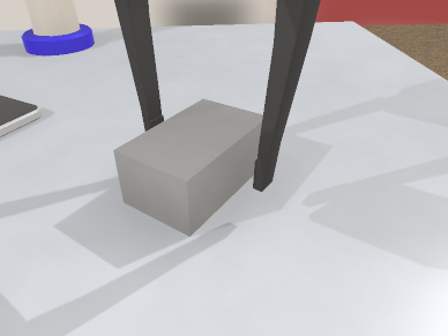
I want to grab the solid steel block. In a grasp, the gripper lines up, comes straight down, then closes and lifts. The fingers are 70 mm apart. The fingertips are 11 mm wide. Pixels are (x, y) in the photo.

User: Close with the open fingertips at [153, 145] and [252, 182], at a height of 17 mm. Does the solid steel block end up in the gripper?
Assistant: Yes
